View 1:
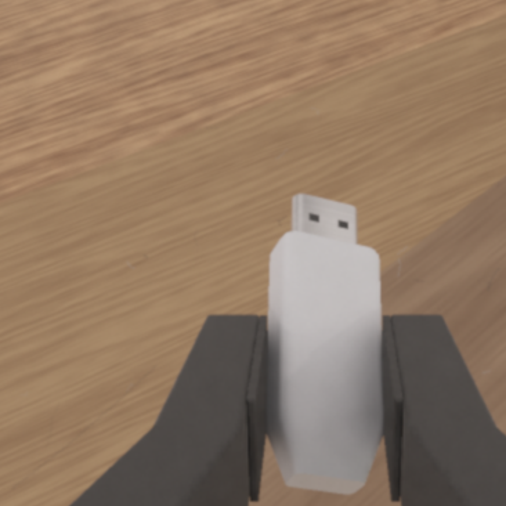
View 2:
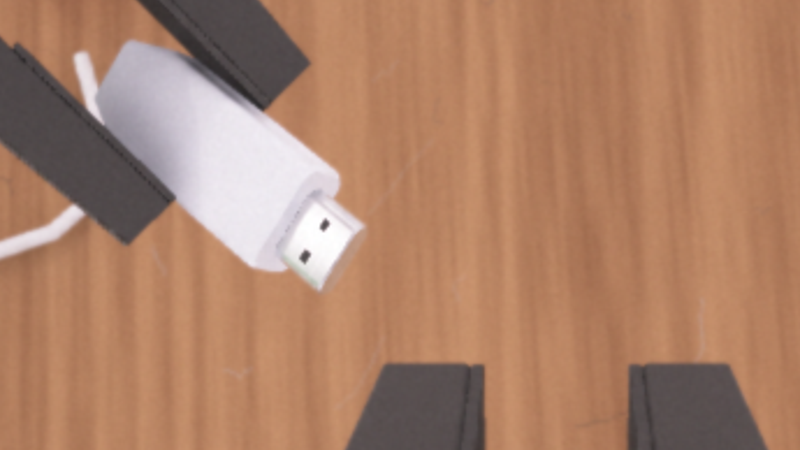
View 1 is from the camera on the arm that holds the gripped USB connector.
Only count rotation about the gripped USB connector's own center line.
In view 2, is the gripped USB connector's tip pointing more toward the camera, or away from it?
Toward

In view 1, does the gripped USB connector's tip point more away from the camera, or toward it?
Away

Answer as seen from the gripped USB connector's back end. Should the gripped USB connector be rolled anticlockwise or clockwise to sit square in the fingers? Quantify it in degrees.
22.2° anticlockwise

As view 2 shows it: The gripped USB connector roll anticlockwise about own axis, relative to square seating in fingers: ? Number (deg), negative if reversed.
22.2

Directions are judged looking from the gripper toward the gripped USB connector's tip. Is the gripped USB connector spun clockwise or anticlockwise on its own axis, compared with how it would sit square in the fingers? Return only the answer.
Clockwise
